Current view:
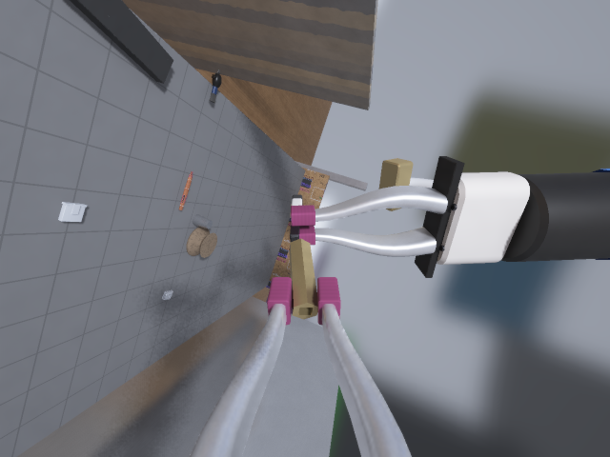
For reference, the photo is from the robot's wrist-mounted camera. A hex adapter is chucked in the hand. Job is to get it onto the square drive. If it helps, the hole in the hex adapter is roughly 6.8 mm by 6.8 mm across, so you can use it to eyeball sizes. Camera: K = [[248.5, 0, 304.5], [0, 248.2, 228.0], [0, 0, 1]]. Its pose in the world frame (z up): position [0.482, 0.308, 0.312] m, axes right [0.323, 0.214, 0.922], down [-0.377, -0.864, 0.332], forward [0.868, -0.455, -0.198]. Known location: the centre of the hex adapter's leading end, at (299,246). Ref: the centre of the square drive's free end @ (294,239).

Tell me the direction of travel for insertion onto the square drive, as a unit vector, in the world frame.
[0.94, 0.00, -0.33]
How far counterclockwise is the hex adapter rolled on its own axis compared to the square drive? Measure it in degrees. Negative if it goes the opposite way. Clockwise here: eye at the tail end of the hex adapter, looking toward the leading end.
-8
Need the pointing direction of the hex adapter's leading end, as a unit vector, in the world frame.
[0.88, 0.17, -0.44]
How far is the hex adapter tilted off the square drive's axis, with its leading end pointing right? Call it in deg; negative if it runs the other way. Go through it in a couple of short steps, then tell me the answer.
Leading end at (299,246)
30 mm back along its center line: (302,283)
If it were straight, that would be at (298,275)
The difference has a component of 4.9 px right
At about 1.82 px/mm, that's 4.9 / 1.82 = 2.7 mm
Its tail end leans asin(2.7 / 30) = 5° that way, so its leading end points left
So: -5
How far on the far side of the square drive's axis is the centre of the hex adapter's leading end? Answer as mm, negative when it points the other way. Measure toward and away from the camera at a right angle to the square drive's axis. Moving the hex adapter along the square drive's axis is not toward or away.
-1.0
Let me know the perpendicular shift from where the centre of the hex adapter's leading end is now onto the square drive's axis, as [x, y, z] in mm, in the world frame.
[-1.1, -1.6, -3.2]
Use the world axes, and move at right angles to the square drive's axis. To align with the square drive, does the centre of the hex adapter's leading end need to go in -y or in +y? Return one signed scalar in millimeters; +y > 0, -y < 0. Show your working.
Move right ≈ -3.6 mm, along [0.33, 0.16, 0.93]
Move away from the camera ≈ 1.0 mm, along [0.05, -0.99, 0.15]
y: -3.6 × 0.16 + 1.0 × -0.99 = -1.6 mm
So: -1.6
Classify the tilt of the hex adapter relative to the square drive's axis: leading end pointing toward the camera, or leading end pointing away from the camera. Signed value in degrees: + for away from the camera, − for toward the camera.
-11
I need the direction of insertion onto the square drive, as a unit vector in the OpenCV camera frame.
[0.00, -0.47, 0.88]
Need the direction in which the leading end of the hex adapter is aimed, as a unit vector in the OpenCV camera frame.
[-0.08, -0.62, 0.78]
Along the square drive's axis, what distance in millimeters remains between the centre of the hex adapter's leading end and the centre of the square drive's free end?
10.3 mm
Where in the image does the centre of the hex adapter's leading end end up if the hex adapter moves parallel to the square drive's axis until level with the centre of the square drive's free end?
(299,238)
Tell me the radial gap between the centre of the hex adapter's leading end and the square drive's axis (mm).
3.8
